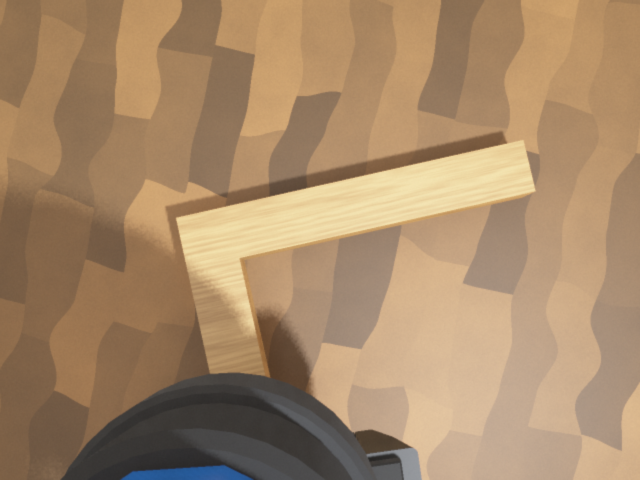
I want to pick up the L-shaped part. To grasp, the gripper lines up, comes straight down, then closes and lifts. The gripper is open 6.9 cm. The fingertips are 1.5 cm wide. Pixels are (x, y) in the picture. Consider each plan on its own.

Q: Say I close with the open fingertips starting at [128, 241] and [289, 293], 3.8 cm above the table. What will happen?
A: The fingers miss it, and close on air.

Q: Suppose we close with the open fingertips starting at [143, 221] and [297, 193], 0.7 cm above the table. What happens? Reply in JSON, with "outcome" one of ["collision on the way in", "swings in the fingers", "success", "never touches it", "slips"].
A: {"outcome": "collision on the way in"}

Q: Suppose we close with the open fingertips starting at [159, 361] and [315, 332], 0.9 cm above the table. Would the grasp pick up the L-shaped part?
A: Yes

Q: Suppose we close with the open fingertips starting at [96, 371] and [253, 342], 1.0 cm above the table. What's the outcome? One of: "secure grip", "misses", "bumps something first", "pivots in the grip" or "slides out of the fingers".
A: bumps something first
